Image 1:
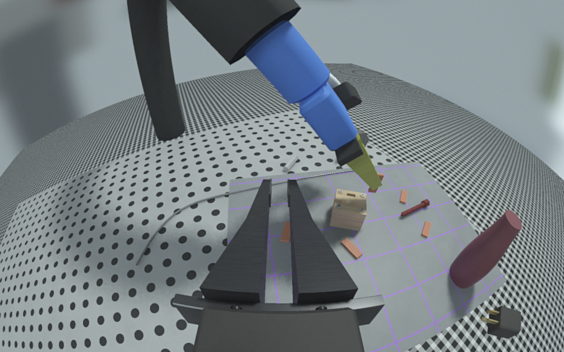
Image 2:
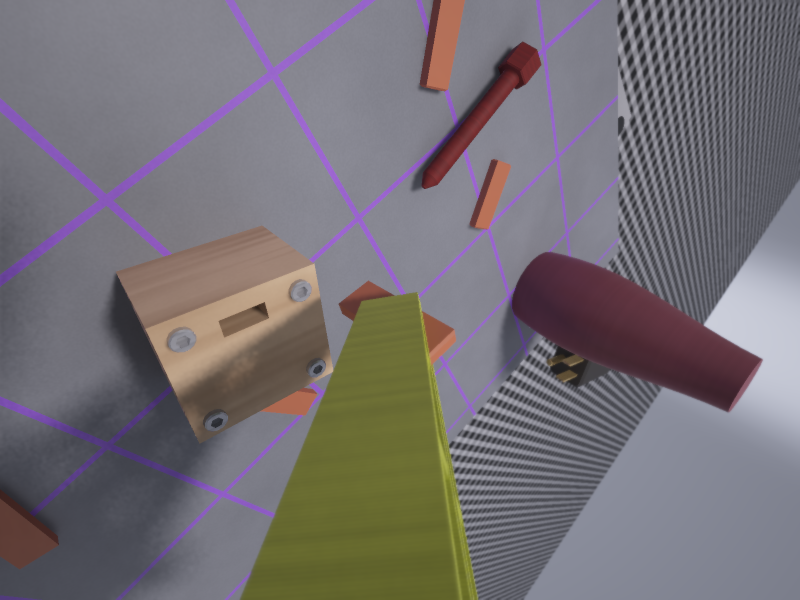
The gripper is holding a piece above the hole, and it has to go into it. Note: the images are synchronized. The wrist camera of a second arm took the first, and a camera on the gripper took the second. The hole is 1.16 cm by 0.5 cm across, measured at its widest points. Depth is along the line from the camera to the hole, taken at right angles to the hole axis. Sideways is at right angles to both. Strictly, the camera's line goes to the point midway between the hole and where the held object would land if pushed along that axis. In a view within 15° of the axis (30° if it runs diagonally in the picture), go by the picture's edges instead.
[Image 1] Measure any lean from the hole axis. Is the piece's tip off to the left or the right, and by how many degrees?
The left, 6°
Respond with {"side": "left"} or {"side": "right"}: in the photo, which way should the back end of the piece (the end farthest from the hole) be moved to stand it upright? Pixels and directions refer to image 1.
{"side": "left"}
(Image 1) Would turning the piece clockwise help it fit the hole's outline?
Yes.
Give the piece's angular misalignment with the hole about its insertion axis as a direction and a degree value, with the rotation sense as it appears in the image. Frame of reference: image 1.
anticlockwise 12 deg
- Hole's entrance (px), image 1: [351, 195]
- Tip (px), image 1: [371, 191]
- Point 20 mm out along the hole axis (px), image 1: [354, 183]
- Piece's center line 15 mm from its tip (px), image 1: [375, 183]
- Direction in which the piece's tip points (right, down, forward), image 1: [-0.08, 0.74, 0.66]
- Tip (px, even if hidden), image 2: [353, 296]
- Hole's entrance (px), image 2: [244, 319]
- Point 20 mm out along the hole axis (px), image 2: [281, 361]
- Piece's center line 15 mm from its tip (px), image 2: [394, 321]
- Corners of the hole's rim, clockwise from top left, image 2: [218, 320], [264, 301], [269, 318], [224, 337]
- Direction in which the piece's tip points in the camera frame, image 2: [-0.70, -0.40, 0.60]
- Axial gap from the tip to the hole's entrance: 10.5 mm
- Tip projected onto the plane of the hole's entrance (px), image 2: [332, 280]
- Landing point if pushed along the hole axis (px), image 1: [369, 197]
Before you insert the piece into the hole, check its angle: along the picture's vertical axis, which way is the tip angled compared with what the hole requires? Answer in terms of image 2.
Down
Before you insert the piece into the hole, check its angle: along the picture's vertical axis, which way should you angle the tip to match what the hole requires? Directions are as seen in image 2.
Up
